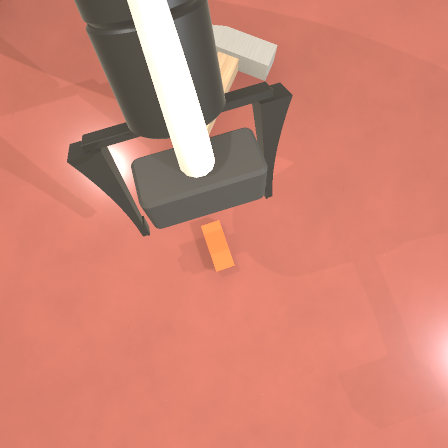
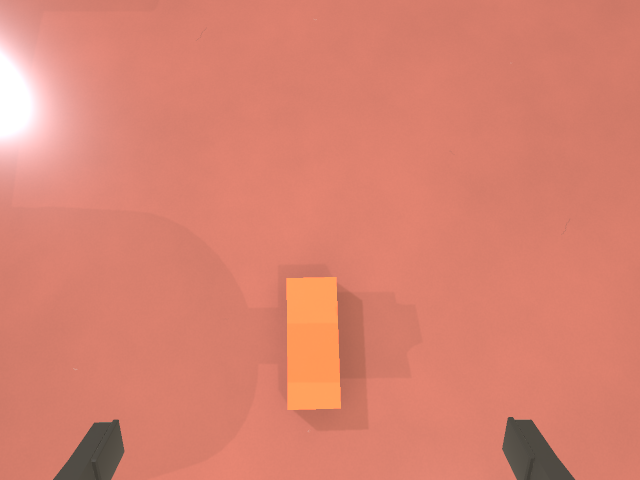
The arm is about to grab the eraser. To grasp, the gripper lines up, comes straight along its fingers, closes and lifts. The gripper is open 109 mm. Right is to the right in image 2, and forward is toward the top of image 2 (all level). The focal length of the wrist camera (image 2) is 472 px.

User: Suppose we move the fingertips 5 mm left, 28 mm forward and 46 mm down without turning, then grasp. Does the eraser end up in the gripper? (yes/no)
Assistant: yes

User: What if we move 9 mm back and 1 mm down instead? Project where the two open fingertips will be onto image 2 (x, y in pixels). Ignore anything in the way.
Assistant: (118, 467) and (504, 464)

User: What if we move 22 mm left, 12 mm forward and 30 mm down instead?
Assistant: (96, 384) and (406, 383)

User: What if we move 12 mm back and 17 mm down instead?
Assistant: (139, 466) and (487, 464)

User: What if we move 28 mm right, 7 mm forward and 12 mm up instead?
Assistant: (211, 412) and (622, 409)
